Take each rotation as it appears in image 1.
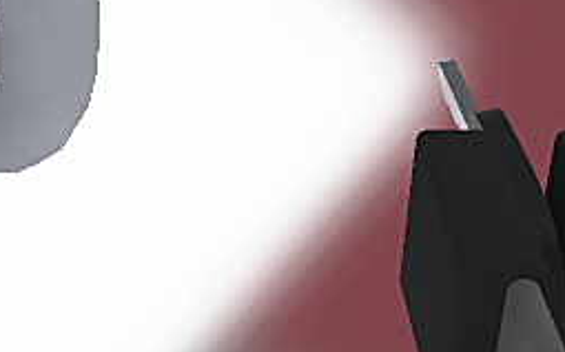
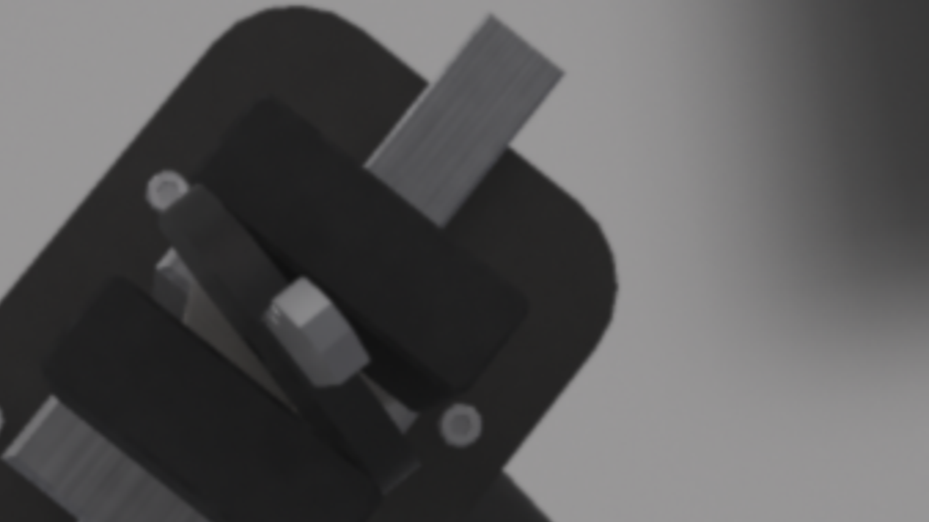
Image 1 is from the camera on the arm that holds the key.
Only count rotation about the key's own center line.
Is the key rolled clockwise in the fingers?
No

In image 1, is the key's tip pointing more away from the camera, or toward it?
Away

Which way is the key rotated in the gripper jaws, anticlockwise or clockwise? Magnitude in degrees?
13° anticlockwise
